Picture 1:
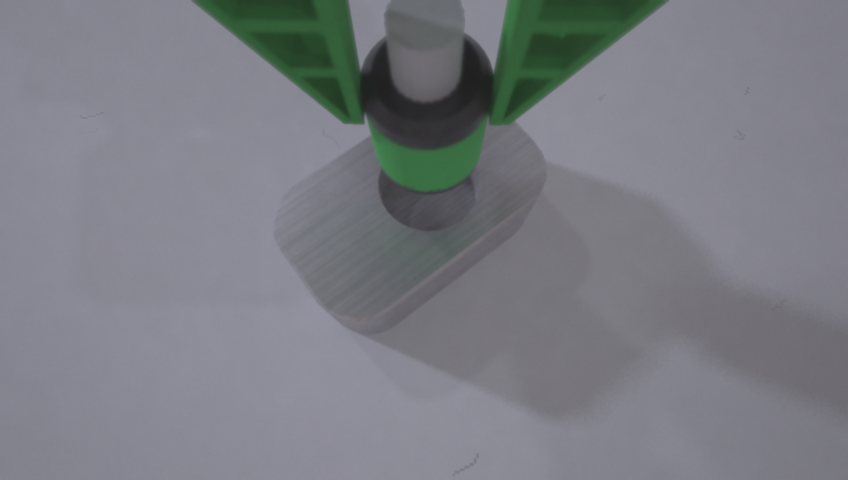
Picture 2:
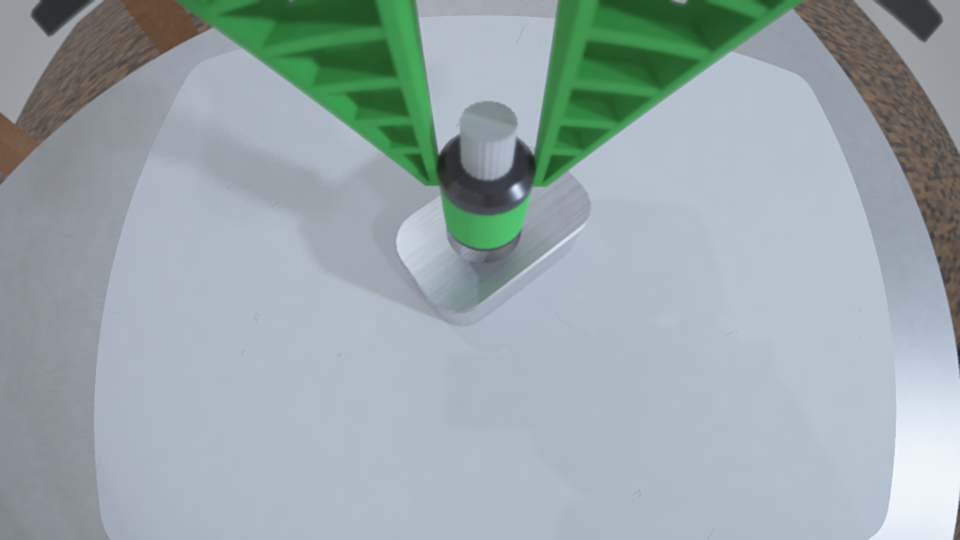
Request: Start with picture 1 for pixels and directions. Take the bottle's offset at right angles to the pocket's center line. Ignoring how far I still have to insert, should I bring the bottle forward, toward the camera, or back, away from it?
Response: I should bring it forward.
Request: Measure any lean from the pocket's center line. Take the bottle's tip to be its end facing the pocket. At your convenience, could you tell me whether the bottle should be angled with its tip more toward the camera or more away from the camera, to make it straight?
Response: Toward
